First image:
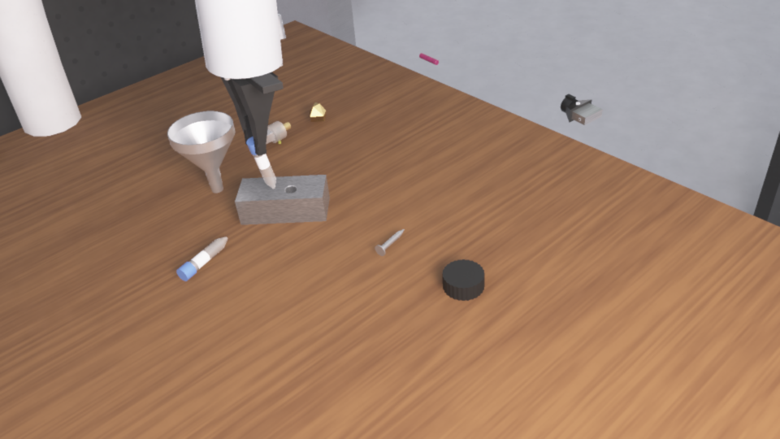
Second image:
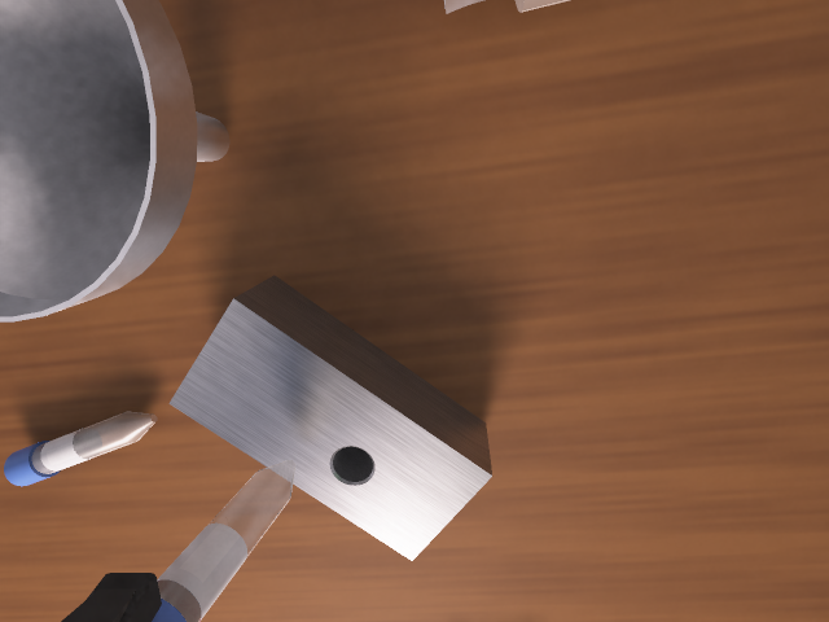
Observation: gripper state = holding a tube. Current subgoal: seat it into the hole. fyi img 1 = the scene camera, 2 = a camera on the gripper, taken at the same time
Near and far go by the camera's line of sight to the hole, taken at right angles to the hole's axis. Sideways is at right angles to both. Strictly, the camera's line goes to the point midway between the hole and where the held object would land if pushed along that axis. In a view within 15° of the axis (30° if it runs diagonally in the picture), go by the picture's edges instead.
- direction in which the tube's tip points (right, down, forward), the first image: [0.20, 0.70, 0.69]
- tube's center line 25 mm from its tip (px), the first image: (264, 167)
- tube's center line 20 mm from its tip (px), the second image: (245, 519)
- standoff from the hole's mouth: 6.1 mm
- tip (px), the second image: (291, 464)
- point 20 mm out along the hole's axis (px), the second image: (333, 519)
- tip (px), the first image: (273, 187)
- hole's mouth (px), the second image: (352, 466)
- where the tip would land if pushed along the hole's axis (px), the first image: (274, 193)
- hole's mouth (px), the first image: (290, 189)
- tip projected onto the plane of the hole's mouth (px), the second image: (298, 450)
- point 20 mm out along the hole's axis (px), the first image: (287, 171)

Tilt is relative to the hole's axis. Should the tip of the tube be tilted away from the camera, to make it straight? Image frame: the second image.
Yes

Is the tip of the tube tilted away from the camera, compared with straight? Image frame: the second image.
No
